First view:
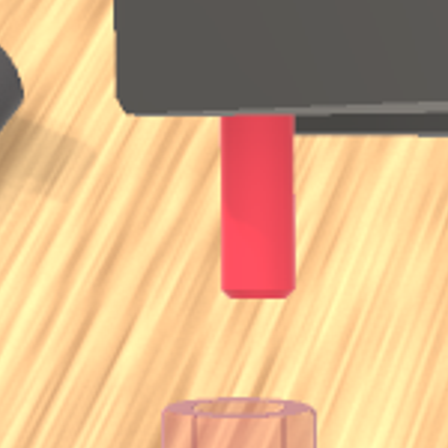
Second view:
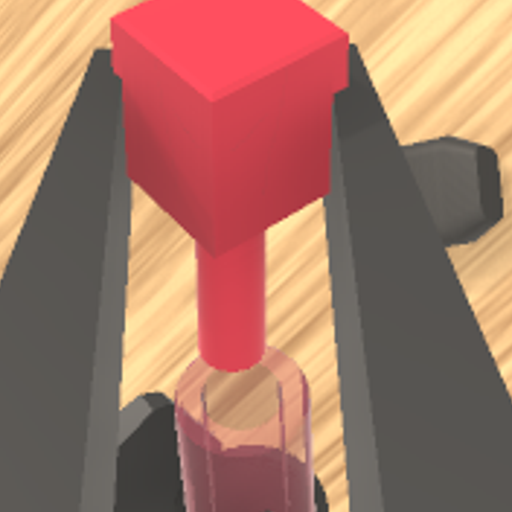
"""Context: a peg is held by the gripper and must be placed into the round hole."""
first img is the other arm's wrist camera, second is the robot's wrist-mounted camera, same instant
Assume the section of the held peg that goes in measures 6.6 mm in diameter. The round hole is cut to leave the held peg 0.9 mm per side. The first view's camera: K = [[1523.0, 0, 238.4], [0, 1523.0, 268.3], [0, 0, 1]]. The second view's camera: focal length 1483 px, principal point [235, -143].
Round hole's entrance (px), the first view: [238, 407]
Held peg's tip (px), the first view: [258, 299]
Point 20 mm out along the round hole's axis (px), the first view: [238, 184]
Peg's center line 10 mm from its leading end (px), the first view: [257, 186]
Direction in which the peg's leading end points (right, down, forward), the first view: [0.01, 1.00, -0.01]
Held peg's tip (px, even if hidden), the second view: [232, 350]
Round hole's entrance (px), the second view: [241, 394]
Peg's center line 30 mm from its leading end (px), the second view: [229, 109]
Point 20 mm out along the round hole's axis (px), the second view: [230, 258]
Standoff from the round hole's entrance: 9.9 mm
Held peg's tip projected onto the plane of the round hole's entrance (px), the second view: [237, 416]
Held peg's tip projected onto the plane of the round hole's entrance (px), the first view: [258, 410]

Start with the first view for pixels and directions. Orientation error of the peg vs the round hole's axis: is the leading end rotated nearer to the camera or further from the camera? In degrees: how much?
Nearer, 3.7°

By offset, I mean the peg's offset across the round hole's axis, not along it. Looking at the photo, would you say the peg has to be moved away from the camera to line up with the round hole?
Yes

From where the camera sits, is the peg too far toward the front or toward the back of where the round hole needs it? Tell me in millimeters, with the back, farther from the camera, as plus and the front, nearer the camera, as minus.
-1.9 mm

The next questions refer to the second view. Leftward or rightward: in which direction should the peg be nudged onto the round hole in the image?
Rightward

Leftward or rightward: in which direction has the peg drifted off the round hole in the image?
Leftward
